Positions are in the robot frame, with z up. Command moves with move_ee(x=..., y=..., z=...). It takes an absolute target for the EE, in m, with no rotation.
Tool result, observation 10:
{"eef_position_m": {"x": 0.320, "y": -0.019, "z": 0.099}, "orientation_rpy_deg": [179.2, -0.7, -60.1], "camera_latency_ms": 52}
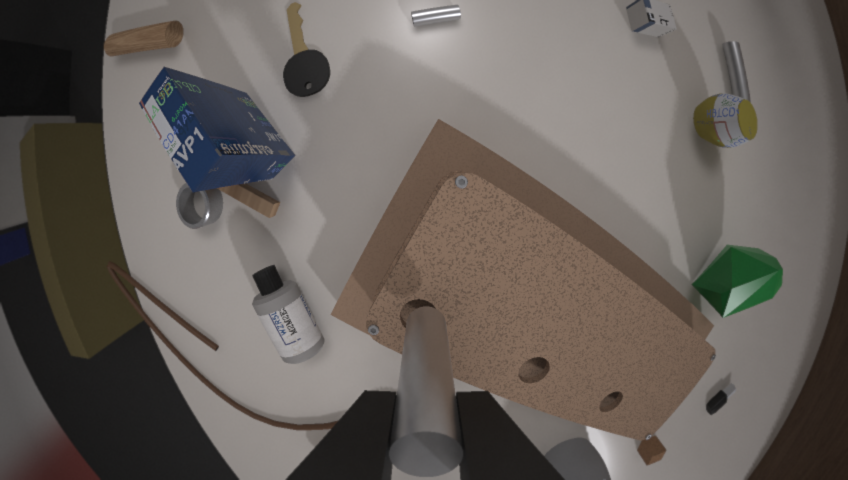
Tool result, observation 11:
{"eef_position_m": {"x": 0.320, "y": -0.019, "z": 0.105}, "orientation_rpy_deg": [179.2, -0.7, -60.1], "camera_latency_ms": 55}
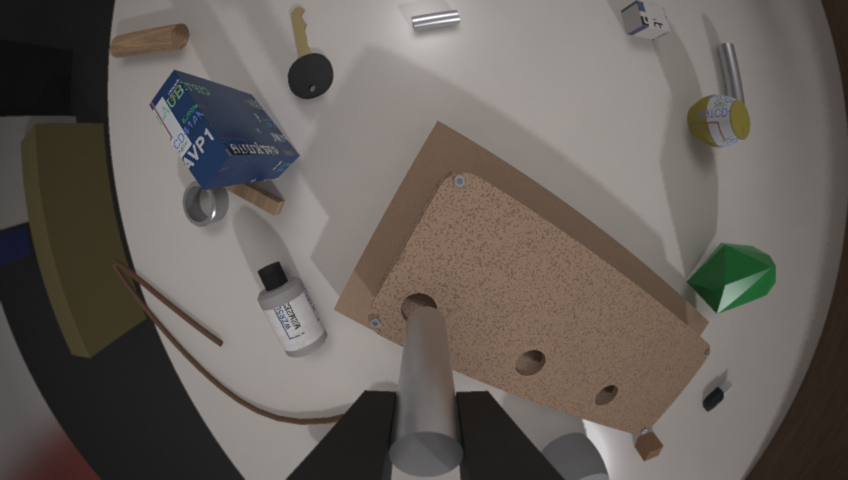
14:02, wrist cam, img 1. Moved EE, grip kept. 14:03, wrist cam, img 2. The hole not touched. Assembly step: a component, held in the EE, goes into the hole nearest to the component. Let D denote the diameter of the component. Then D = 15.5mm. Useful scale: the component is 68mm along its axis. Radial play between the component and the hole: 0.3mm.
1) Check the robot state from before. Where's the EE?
{"x": 0.320, "y": -0.019, "z": 0.105}
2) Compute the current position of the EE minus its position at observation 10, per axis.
{"x": 0.000, "y": 0.000, "z": 0.006}
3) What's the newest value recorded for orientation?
[179.2, -0.7, -60.1]
